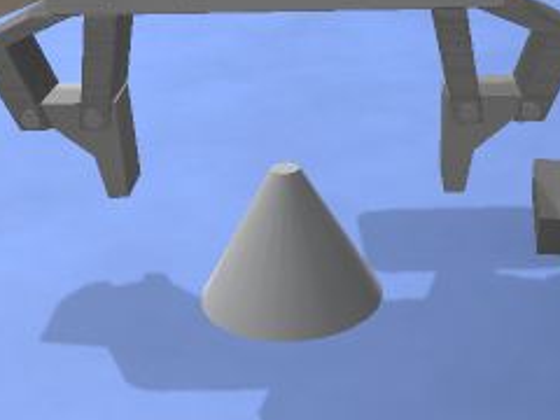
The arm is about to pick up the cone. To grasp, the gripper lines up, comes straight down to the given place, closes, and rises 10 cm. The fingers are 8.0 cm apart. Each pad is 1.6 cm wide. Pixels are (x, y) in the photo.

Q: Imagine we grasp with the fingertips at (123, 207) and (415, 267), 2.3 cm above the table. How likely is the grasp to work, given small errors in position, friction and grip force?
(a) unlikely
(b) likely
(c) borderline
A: a
